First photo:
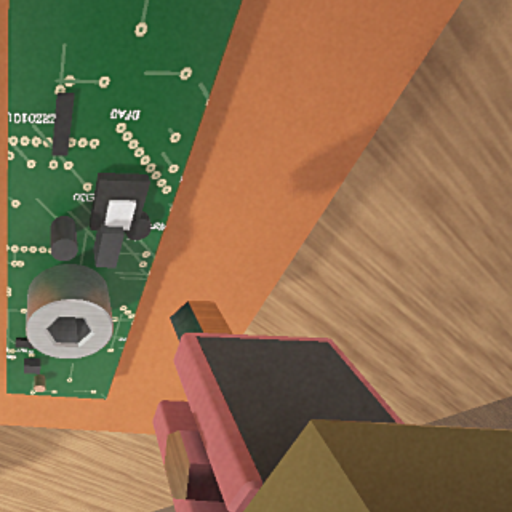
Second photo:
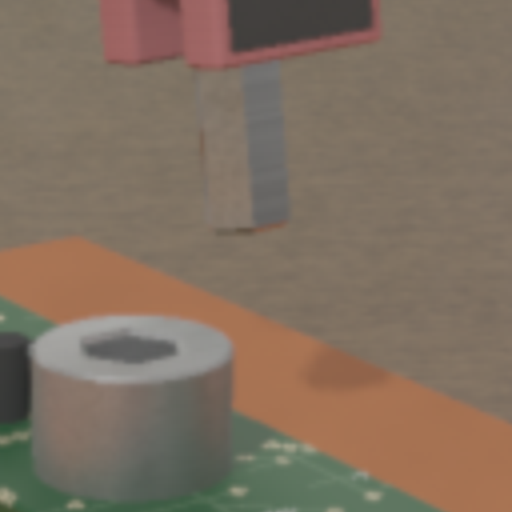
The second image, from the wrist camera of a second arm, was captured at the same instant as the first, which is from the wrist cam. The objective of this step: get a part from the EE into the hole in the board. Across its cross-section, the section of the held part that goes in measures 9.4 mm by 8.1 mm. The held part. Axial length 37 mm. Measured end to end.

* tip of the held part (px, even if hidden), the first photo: [193, 316]
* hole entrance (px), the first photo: [69, 332]
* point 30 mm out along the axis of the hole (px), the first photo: [75, 459]
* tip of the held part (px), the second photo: [248, 226]
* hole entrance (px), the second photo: [132, 345]
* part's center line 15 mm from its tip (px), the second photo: [237, 79]
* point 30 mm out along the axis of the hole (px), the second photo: [131, 33]
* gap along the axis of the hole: 5.2 mm
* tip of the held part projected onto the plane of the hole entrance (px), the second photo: [248, 276]
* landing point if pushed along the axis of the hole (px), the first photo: [187, 298]

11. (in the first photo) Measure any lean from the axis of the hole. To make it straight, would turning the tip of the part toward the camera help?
Yes

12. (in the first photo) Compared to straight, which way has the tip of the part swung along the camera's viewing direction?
Away from the camera

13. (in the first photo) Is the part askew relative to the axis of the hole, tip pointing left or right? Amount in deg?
left, 2°

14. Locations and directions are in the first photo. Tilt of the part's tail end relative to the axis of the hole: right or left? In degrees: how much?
right, 2°

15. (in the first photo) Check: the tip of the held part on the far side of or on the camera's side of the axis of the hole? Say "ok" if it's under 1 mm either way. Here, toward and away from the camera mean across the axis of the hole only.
camera's side
